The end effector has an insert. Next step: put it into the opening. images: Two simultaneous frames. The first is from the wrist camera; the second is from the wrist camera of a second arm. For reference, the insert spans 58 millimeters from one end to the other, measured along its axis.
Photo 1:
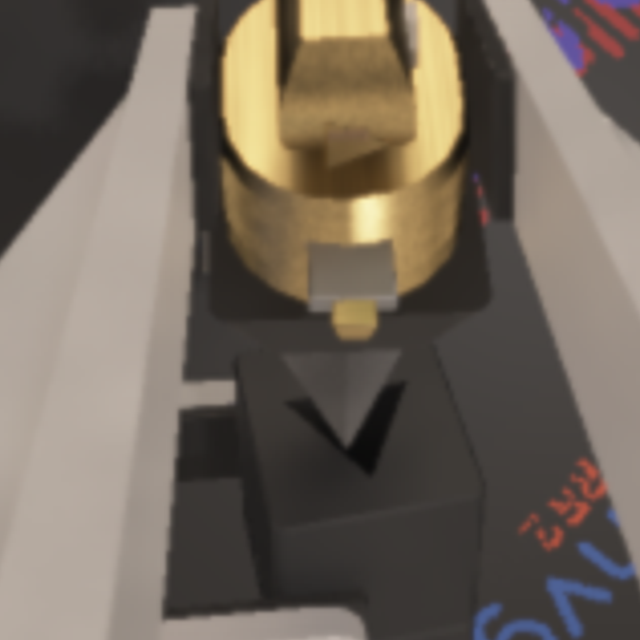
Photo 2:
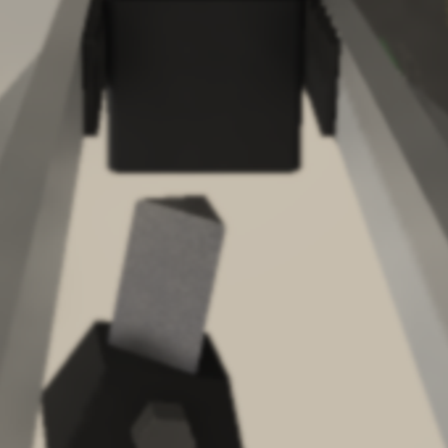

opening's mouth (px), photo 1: (354, 419)
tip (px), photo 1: (343, 385)
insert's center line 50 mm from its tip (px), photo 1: (341, 54)
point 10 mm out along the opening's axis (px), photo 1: (354, 353)
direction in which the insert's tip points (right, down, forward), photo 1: [0.04, 0.66, 0.75]
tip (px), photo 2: (189, 205)
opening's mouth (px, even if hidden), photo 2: (201, 148)
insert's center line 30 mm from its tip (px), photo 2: (146, 413)
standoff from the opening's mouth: 7.4 mm
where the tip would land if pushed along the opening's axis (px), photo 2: (189, 151)
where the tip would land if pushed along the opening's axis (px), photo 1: (343, 433)
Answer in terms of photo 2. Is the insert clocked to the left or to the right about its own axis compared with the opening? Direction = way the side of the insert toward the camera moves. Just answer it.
right
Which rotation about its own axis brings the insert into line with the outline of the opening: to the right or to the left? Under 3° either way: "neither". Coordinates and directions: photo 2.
left
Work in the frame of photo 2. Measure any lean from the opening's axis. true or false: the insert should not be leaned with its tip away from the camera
true
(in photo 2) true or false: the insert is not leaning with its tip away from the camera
false
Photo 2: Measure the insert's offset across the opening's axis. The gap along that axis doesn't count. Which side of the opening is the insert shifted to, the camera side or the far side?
The camera side, 1.6 mm.
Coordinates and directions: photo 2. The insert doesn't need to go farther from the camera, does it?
Yes, it does.
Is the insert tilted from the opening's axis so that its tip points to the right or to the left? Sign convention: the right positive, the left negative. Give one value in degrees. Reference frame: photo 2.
11
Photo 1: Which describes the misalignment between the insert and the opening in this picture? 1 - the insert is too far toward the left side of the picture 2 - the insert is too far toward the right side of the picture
1
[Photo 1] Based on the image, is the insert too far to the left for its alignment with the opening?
Yes
